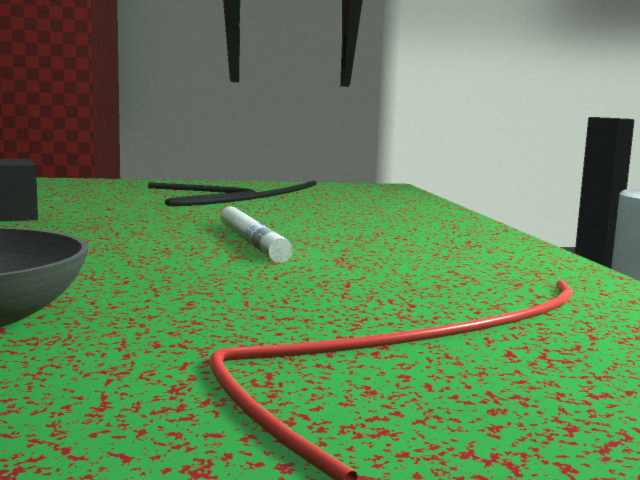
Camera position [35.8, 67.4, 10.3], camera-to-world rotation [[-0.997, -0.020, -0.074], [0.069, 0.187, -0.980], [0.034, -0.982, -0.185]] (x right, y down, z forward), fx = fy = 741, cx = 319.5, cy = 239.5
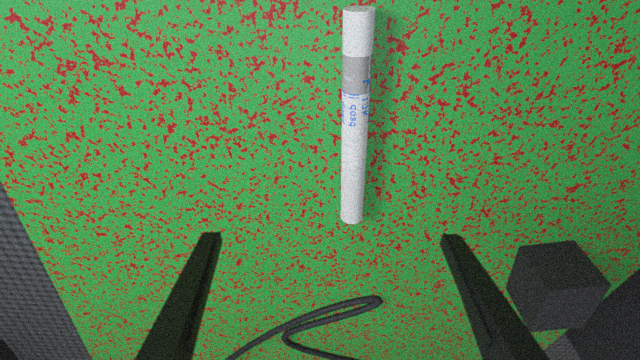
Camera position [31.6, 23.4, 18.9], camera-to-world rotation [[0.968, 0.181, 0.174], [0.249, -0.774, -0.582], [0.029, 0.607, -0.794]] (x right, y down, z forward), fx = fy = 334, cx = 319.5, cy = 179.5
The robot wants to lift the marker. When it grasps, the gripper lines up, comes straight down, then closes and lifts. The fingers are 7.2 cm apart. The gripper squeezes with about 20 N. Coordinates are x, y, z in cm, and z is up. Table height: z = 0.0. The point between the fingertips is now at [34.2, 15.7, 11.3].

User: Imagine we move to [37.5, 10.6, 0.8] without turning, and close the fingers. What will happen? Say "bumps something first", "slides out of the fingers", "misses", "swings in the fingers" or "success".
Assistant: success

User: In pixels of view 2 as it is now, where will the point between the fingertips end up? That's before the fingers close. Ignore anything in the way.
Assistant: [349, 180]
